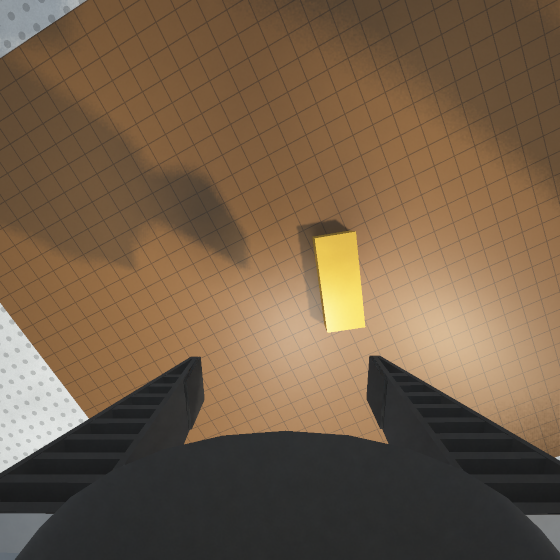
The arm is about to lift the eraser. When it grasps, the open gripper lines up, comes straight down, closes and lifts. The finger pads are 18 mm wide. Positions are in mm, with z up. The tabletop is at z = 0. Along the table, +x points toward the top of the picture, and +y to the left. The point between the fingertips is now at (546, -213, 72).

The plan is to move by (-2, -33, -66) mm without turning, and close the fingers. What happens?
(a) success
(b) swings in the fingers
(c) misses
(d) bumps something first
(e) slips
a
